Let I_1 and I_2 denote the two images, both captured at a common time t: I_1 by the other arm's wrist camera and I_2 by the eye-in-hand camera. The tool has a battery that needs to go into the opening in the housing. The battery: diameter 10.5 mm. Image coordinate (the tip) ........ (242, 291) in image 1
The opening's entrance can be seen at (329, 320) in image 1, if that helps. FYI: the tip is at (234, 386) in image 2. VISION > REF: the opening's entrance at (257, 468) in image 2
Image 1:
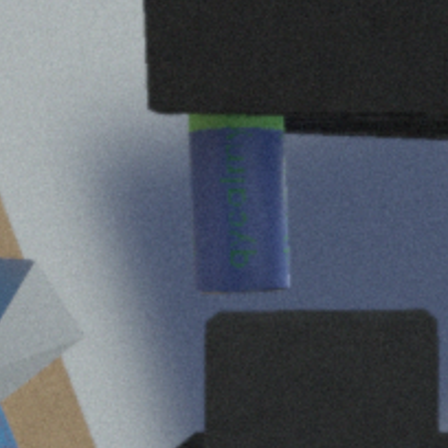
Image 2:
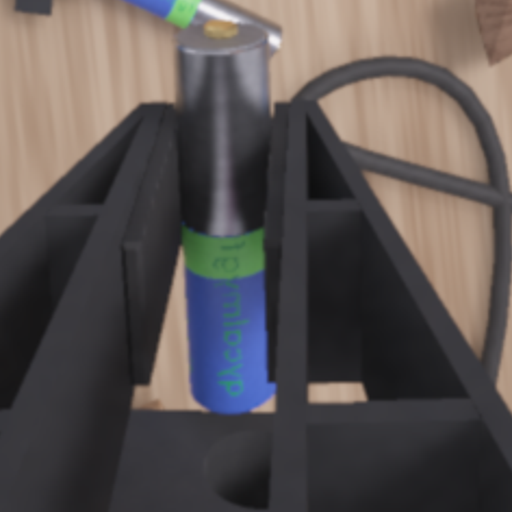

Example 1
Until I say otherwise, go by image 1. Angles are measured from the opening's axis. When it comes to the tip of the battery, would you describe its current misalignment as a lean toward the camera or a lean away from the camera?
Away
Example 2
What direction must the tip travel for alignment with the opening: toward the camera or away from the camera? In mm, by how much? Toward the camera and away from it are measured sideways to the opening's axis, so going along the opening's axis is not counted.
Away, 1.8 mm
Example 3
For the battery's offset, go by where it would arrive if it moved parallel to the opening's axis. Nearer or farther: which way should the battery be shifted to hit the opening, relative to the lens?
Farther
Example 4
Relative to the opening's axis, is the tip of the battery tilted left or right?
Right
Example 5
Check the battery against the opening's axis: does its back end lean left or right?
Left
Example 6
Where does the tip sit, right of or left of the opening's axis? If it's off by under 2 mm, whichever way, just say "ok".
Left
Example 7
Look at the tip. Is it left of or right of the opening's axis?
Left
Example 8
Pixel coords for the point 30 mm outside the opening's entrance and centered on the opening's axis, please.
(329, 63)
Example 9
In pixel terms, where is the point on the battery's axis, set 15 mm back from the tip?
(237, 156)
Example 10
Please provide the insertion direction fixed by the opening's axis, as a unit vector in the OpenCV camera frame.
[0.01, 1.00, -0.08]
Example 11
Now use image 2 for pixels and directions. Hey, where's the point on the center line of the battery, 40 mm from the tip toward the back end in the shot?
(222, 69)
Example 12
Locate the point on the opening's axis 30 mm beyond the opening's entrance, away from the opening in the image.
(286, 229)
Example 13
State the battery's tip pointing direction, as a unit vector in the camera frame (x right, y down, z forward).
[0.00, 0.96, 0.28]
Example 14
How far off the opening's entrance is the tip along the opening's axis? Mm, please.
3.2 mm
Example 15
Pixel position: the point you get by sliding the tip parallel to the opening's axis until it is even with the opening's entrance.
(231, 409)
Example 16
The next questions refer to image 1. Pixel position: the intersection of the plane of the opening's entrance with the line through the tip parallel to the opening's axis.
(242, 320)
